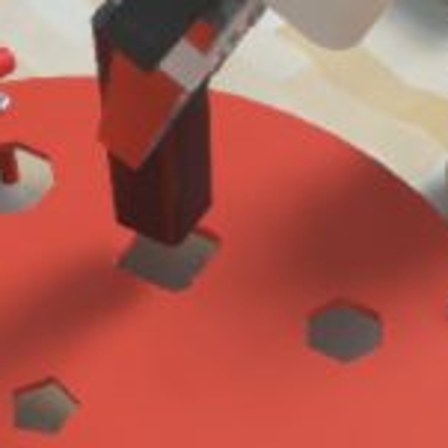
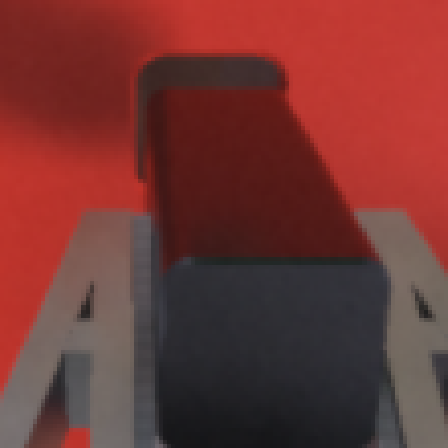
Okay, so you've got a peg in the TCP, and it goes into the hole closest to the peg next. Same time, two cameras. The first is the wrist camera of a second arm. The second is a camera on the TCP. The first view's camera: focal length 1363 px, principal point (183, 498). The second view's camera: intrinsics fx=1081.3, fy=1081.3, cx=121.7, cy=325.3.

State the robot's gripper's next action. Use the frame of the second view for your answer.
It's lined up and straight, so slide it straight in.
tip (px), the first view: (164, 211)
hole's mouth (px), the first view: (167, 250)
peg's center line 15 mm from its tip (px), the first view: (160, 157)
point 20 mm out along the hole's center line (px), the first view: (161, 182)
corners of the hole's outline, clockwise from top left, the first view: (154, 208), (223, 238), (180, 294), (110, 262)
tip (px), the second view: (215, 157)
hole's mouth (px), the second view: (207, 129)
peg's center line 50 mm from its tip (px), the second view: (271, 363)
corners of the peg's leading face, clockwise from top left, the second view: (145, 86), (291, 86), (281, 224), (143, 224)
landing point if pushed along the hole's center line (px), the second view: (207, 129)
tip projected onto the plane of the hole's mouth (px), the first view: (167, 250)
